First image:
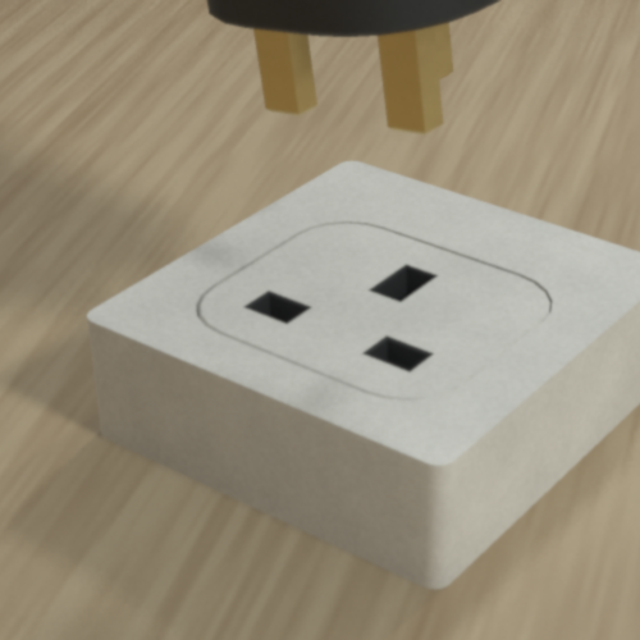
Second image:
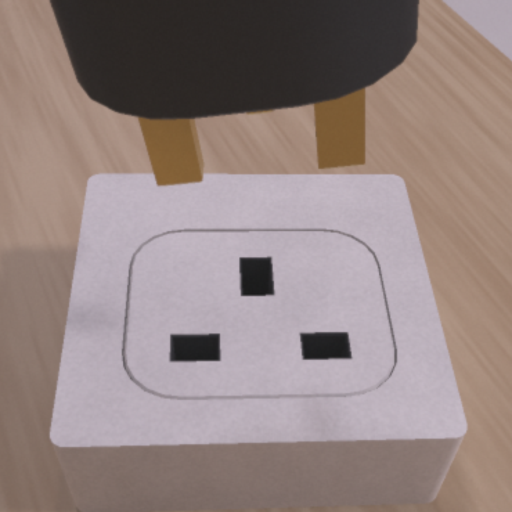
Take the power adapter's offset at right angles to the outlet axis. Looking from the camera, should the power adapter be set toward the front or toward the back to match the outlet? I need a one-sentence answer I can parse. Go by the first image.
It should be set toward the front.
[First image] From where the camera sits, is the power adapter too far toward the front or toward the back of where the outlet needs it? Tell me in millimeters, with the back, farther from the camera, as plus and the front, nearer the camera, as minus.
+4.3 mm
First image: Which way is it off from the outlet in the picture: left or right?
Right
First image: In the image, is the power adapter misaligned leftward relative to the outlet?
No
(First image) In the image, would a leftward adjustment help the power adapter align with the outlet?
Yes
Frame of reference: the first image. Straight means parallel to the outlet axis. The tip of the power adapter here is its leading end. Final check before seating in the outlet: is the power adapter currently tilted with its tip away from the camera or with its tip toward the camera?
It is tilted with its tip 6° toward the camera.
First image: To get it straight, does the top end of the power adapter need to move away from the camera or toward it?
Toward
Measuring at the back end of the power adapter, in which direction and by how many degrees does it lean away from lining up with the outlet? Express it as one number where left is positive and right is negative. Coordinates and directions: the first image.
+7°
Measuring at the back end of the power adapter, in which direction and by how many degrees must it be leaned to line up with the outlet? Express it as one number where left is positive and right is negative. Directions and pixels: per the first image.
-7°
